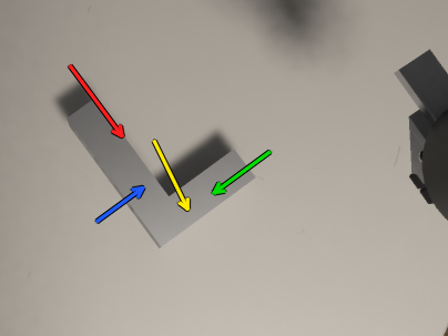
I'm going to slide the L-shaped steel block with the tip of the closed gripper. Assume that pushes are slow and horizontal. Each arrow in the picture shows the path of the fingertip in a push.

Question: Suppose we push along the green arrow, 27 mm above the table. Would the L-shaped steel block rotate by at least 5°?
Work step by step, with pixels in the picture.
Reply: The push goes from (269, 152) to (214, 192).
In the picture, it goes mostly left.
The center of mass is at (155, 179).
The push's line passes below the center of mass.
Pushing left, below the center of mass, turns it clockwise.
Answer: Yes.
